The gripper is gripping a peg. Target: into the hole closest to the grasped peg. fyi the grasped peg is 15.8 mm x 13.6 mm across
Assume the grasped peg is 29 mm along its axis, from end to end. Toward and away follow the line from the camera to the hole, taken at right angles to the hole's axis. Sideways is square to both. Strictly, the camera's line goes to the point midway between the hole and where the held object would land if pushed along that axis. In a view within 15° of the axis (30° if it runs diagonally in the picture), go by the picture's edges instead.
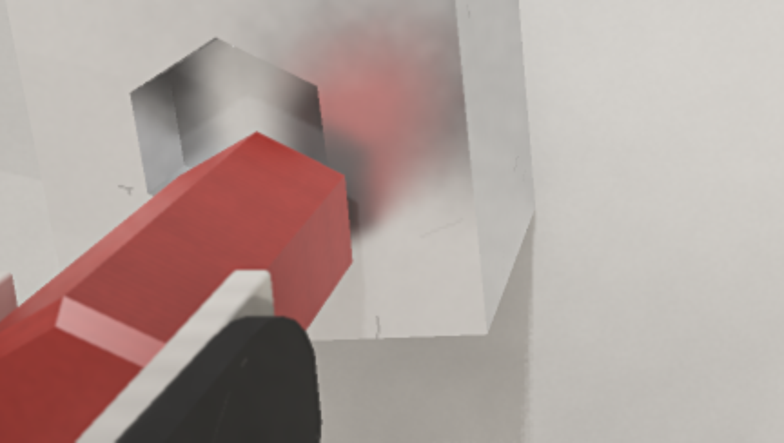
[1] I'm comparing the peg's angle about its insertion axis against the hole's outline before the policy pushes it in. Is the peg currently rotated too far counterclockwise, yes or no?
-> No.

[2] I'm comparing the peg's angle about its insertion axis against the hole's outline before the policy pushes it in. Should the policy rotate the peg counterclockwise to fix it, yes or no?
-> Yes.

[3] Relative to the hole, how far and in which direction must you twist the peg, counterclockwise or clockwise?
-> Twist it 2° counterclockwise.

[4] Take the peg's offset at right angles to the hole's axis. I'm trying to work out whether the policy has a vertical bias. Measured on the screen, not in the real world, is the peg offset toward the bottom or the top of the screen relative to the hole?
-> Bottom

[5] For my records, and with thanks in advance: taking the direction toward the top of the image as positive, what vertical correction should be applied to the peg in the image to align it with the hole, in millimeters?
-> +6.8 mm

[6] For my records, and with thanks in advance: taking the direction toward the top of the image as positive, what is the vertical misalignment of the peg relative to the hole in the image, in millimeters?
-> -6.8 mm
